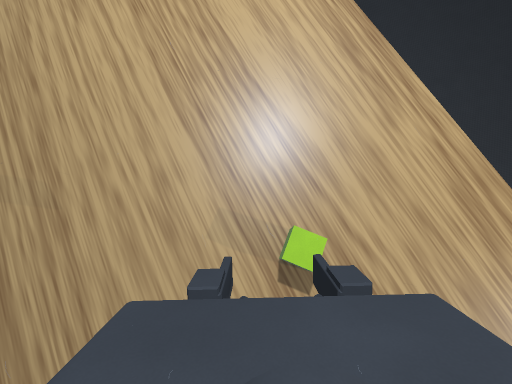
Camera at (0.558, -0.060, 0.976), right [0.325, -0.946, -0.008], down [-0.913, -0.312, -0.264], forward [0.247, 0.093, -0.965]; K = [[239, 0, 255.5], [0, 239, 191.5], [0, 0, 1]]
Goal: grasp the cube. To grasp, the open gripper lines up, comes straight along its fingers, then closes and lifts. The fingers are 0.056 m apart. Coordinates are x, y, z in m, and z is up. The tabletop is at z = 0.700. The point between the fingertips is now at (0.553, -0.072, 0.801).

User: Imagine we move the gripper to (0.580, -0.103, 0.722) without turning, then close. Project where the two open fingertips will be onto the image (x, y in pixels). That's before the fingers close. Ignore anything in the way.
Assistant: (277, 251) and (331, 250)

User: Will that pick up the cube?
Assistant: Yes
